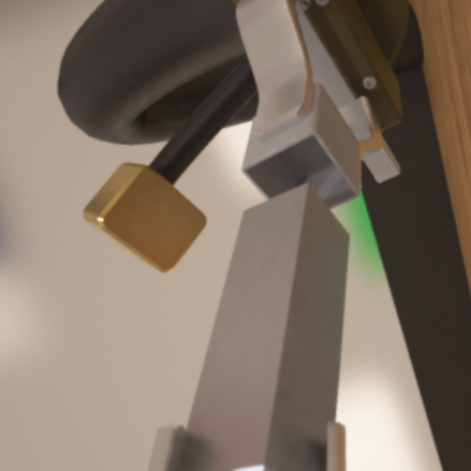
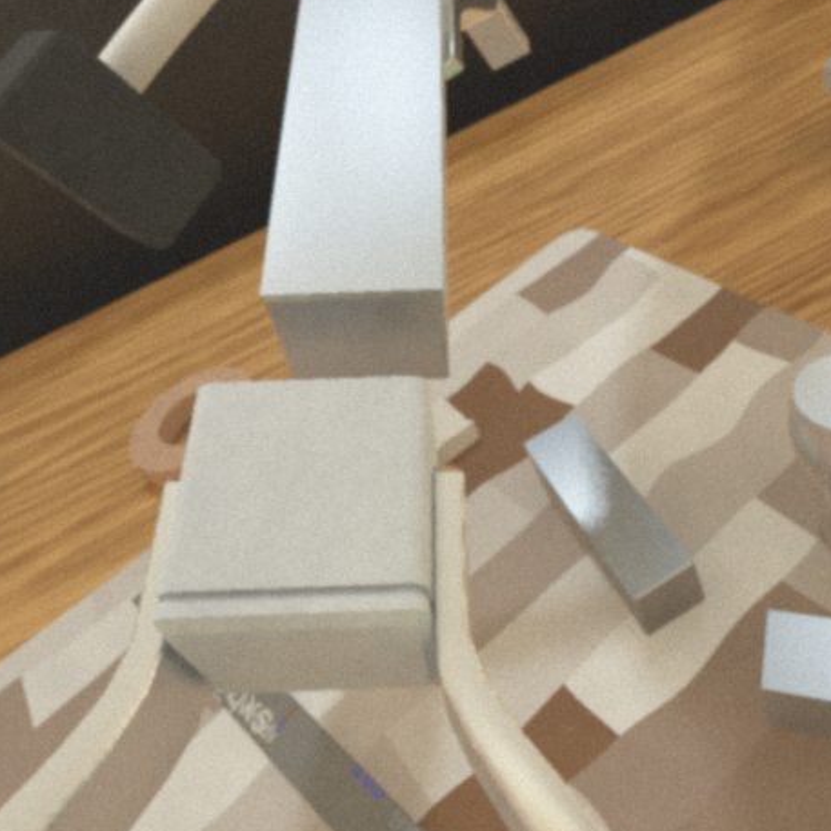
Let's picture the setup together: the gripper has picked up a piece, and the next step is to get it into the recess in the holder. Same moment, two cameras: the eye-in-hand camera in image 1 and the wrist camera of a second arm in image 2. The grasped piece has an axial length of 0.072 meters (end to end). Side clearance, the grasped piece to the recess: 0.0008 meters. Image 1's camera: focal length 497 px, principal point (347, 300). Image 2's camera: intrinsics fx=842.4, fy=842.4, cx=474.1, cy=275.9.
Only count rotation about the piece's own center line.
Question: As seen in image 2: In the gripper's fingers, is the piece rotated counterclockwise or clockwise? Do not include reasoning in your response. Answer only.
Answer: Clockwise
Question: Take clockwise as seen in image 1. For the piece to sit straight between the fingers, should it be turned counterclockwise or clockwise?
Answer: Clockwise
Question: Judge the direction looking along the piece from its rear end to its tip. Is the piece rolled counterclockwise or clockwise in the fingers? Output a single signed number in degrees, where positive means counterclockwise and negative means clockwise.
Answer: 30
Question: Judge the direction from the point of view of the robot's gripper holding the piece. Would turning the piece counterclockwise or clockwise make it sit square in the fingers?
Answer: Clockwise
